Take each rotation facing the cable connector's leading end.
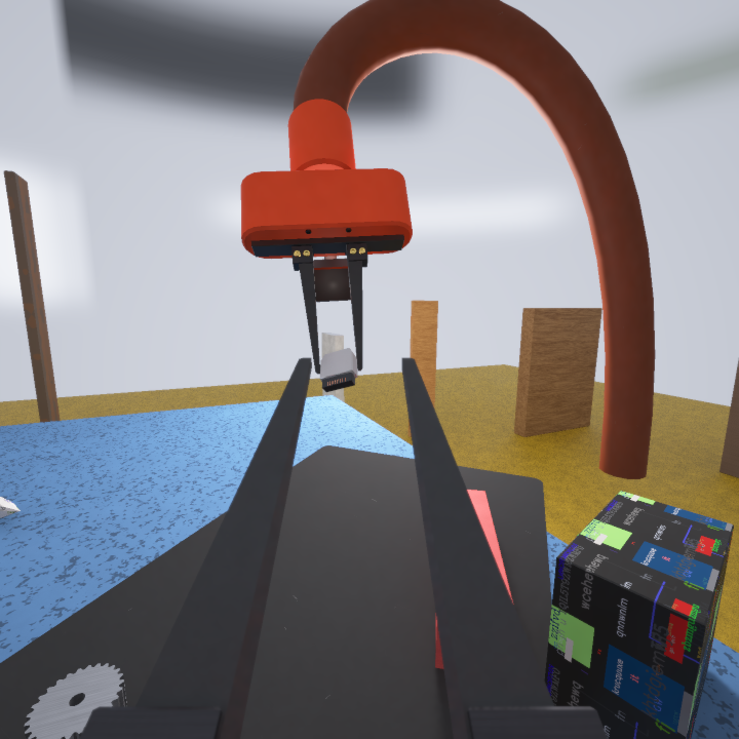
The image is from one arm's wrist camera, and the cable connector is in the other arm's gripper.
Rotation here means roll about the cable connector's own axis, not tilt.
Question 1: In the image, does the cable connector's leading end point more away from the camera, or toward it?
toward
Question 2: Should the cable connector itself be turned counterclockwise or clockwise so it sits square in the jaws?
clockwise
